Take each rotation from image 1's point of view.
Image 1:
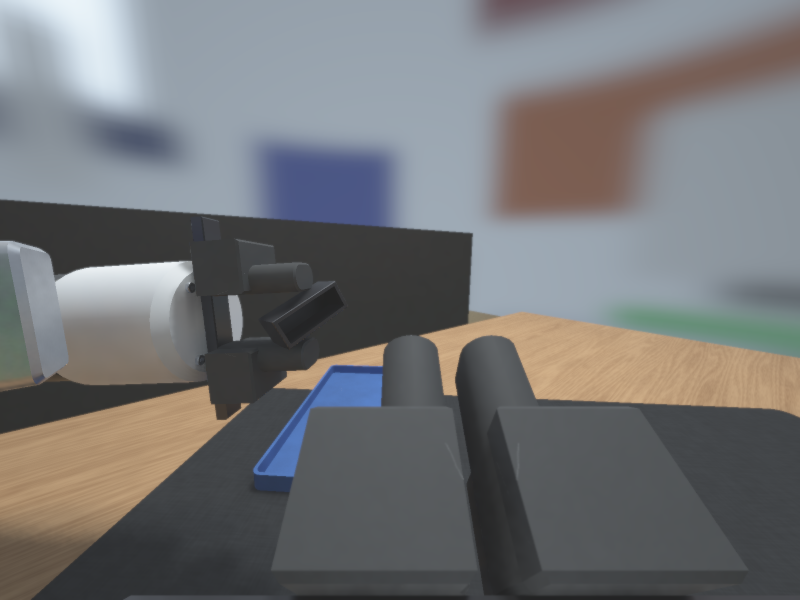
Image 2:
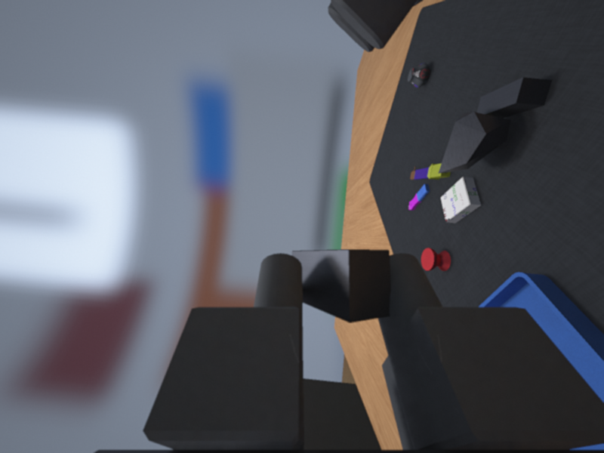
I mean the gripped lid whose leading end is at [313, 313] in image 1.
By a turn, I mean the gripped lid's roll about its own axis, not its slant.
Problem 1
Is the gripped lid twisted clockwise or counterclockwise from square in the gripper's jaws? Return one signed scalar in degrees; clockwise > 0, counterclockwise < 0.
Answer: -26
